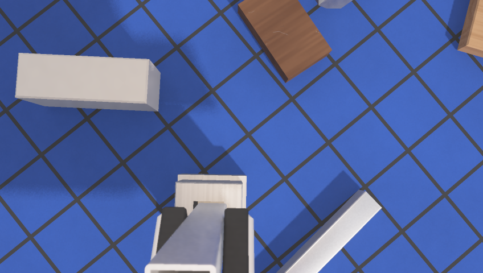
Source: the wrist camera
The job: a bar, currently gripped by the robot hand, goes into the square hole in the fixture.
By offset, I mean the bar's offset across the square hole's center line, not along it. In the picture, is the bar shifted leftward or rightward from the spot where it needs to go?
It's shifted rightward.

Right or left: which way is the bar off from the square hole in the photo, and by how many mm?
Right, 2 mm

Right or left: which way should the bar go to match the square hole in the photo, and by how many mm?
Left, 2 mm
